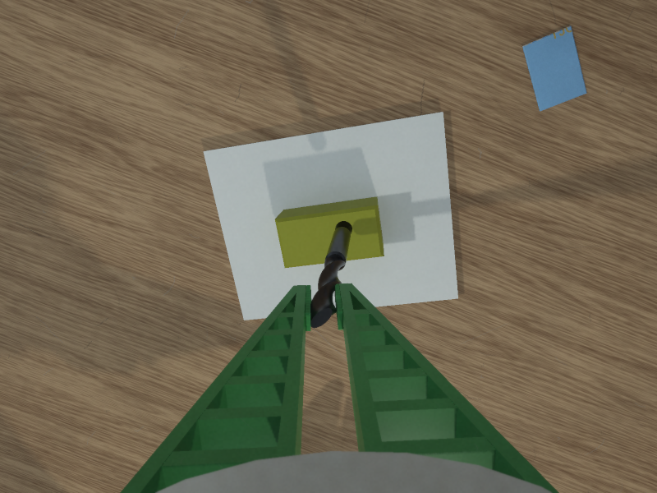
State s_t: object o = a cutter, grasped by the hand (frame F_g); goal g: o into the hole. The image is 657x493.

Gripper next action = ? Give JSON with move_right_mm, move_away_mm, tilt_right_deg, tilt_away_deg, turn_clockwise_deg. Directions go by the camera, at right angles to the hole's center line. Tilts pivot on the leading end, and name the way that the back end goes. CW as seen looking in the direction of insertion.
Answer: {"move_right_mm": 0.1, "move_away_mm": 0.0, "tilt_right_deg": 0, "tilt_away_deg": 0, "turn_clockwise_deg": 0}
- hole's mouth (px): (343, 229)
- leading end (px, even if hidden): (342, 234)
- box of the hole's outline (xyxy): [335, 220, 352, 237]
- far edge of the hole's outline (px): (341, 237)
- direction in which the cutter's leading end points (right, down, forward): [0.10, -0.30, 0.95]
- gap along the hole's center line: 12 mm
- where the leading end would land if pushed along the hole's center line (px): (343, 229)
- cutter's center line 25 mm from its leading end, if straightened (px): (338, 248)
